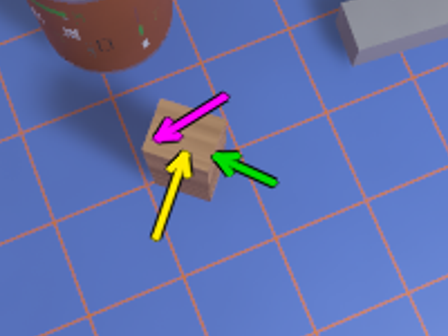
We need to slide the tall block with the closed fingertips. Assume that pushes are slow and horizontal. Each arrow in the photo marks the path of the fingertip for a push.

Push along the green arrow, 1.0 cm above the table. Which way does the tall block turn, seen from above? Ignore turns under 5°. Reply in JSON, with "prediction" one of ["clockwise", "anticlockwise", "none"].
{"prediction": "anticlockwise"}

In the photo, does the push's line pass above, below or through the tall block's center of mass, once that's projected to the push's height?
Above it

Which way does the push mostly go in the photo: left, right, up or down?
left

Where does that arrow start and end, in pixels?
From [273, 182] to [217, 156]
